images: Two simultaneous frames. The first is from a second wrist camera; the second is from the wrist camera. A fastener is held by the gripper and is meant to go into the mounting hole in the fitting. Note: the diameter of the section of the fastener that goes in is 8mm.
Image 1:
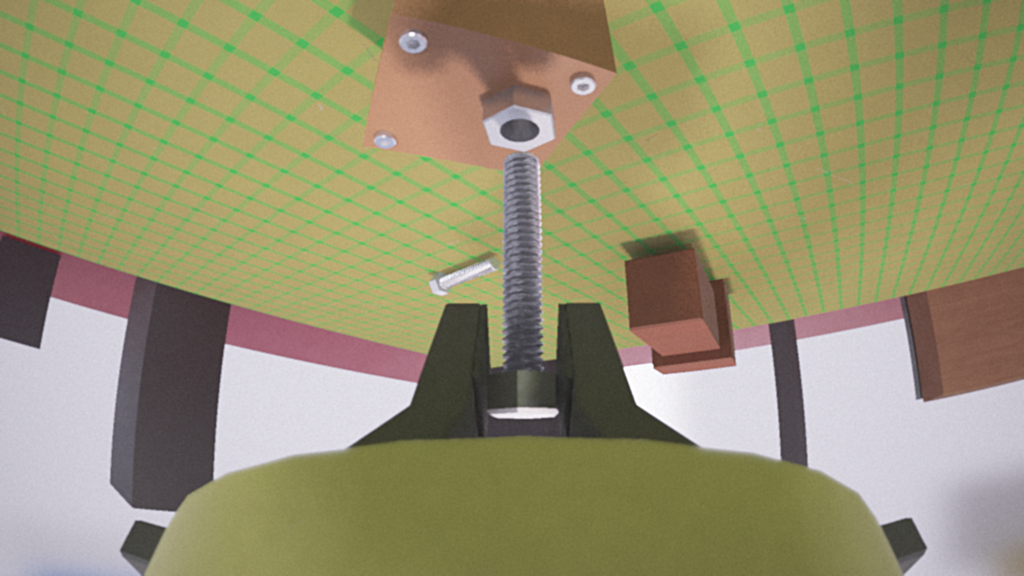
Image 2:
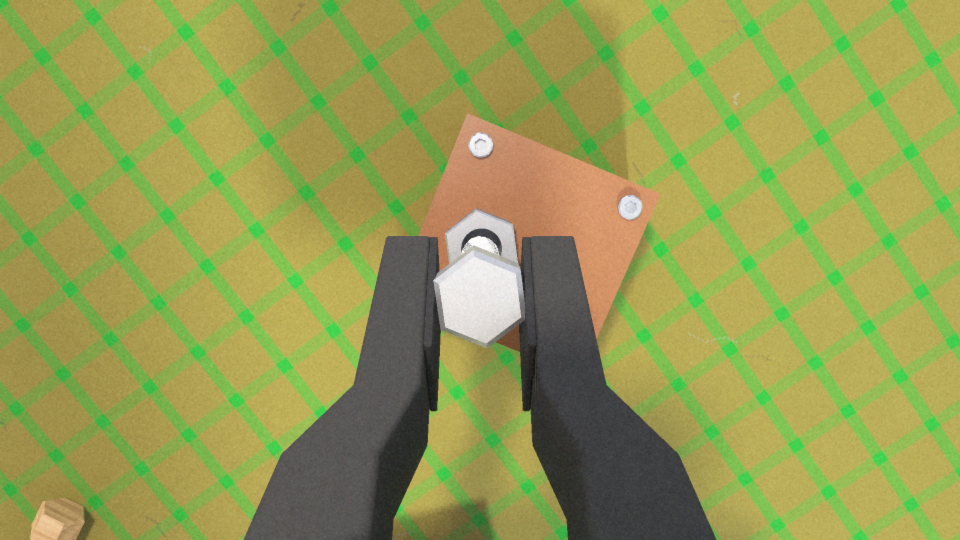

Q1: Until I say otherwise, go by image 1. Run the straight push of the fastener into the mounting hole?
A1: Yes. It's lined up and straight, so push it straight in.
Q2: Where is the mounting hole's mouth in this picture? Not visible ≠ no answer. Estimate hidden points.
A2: (519, 130)
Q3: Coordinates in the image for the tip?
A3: (521, 160)
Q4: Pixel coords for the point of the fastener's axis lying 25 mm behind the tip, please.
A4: (522, 266)
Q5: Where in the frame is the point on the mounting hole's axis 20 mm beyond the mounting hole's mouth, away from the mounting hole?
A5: (520, 207)
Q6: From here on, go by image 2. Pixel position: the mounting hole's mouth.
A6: (481, 248)
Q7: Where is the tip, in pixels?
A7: (480, 254)
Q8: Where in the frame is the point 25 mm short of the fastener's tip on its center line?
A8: (480, 271)
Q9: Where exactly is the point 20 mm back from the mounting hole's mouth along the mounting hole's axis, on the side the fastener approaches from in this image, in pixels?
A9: (481, 260)
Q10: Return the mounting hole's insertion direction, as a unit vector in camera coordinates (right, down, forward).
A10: [0.00, -0.14, 0.99]
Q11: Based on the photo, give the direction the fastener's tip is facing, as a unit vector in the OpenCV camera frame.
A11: [0.00, -0.14, 0.99]
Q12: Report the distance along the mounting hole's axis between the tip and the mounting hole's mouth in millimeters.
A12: 8.4 mm
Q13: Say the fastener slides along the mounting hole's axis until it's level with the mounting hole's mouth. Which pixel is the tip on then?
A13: (480, 249)
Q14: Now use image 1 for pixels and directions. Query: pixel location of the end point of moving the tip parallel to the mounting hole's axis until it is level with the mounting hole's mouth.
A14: (521, 130)
